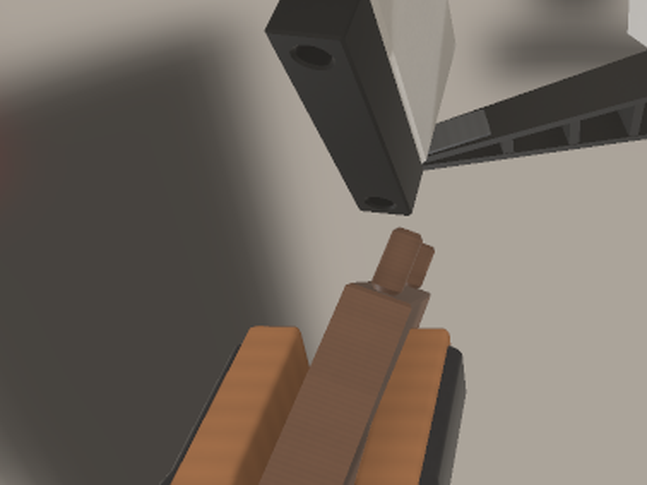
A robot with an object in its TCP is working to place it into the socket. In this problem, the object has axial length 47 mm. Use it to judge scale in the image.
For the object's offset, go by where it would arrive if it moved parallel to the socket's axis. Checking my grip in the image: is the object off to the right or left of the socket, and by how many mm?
Right, 13.8 mm
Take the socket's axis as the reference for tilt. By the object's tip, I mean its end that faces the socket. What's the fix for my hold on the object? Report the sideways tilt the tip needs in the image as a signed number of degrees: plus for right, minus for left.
-7.6°
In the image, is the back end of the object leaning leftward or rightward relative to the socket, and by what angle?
Leftward, 7.6°
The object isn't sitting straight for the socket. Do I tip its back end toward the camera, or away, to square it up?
Toward
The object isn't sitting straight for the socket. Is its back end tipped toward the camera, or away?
Away
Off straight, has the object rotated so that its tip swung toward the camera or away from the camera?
Toward the camera
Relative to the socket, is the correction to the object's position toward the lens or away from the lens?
Toward the lens
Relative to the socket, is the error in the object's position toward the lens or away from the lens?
Away from the lens
